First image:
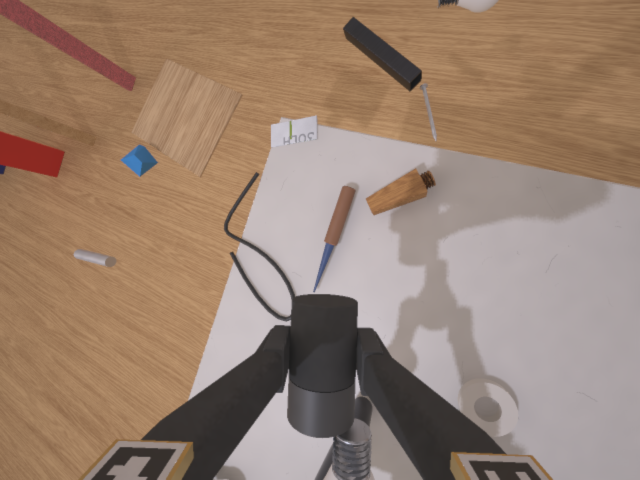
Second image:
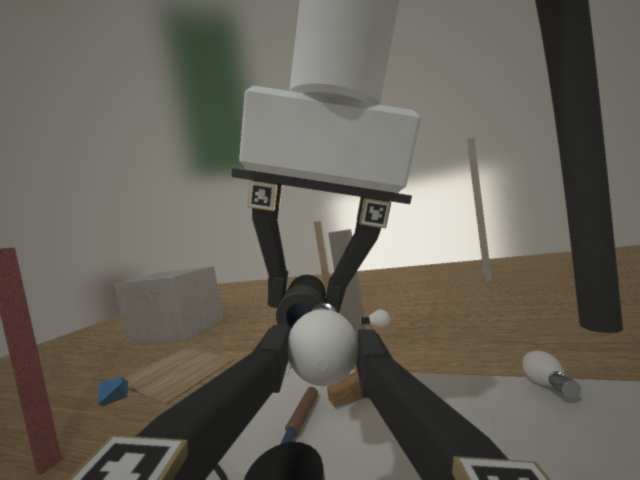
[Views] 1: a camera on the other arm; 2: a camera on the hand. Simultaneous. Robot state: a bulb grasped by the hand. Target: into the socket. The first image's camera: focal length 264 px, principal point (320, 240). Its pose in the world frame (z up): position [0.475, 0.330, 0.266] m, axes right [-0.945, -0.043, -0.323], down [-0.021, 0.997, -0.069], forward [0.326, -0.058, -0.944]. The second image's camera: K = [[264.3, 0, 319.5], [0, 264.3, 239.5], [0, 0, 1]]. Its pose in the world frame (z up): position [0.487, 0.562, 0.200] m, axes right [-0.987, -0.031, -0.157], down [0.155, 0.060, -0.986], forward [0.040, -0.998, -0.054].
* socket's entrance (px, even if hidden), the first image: (320, 414)
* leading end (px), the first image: (352, 429)
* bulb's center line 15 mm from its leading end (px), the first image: (351, 464)
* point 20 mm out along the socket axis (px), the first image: (319, 459)
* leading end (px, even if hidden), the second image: (324, 316)
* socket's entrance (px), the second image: (300, 317)
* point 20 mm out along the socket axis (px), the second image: (296, 330)
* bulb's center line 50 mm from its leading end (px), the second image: (322, 361)
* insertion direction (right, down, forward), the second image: [0.03, -0.09, 1.00]
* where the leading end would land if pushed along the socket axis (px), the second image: (324, 314)
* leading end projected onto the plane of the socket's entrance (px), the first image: (352, 422)
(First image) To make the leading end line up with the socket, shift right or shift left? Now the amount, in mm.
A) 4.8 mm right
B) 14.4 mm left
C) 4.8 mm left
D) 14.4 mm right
B
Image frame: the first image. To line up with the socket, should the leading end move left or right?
left
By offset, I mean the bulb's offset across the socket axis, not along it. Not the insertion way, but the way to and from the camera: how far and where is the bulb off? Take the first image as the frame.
3.1 mm too close to the camera
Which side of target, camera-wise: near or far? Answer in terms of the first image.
Near.
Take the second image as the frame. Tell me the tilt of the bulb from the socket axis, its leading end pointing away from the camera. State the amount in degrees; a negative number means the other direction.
0
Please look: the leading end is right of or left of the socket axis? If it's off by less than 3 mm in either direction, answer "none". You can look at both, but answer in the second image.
right
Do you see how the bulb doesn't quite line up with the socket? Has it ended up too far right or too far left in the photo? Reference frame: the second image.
It's ended up too far right.
